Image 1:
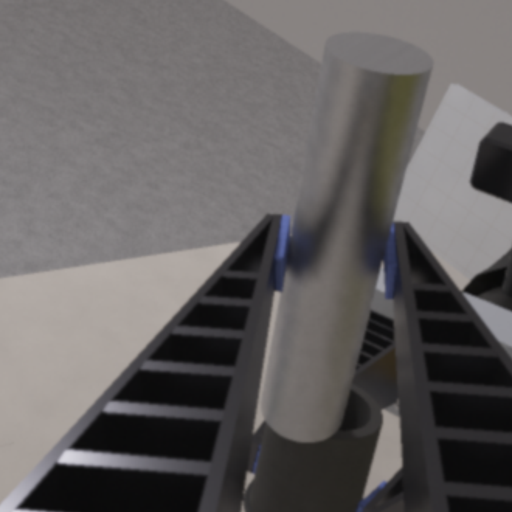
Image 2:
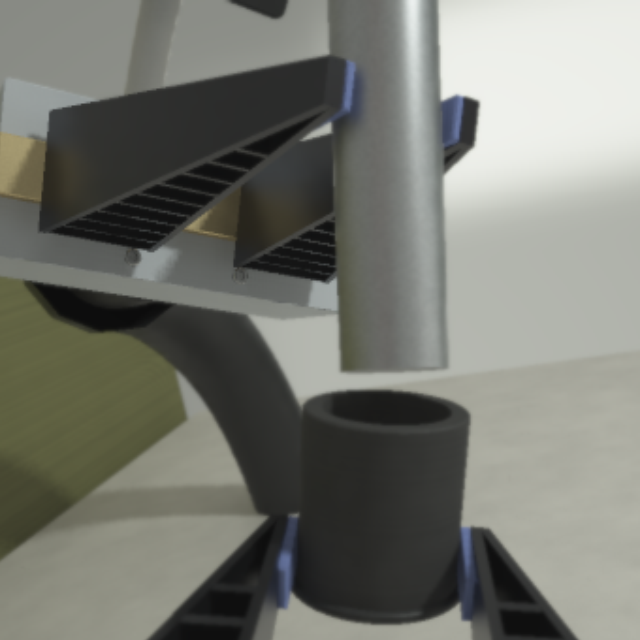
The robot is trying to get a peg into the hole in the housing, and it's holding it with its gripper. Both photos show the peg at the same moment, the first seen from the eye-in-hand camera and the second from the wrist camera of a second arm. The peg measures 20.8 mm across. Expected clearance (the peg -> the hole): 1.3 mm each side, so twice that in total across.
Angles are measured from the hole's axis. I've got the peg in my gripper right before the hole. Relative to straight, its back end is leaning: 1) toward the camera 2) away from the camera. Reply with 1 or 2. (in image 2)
2

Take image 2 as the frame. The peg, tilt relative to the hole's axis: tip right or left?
Right

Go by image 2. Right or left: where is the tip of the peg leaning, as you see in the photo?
right

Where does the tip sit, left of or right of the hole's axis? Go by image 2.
Right

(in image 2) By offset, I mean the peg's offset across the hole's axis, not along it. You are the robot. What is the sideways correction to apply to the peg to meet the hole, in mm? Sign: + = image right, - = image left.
-1.1 mm

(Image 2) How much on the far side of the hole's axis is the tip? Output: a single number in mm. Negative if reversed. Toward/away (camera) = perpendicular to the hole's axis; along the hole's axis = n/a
13.7

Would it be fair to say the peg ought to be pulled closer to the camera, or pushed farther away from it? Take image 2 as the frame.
pulled
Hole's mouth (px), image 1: (328, 403)
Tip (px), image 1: (301, 408)
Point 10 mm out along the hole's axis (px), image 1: (336, 370)
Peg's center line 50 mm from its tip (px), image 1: (337, 245)
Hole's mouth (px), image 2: (386, 408)
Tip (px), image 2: (394, 370)
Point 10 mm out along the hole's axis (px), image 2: (389, 352)
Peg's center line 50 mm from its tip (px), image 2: (386, 103)
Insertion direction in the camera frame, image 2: [-0.05, 0.96, 0.29]
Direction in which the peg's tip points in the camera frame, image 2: [0.03, 1.00, 0.05]
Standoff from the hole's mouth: 4.0 mm
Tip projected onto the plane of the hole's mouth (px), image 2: (393, 391)
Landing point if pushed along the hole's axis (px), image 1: (298, 422)

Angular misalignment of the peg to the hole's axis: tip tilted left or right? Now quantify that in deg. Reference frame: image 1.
0°

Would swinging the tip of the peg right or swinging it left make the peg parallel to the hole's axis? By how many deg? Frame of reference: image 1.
0°
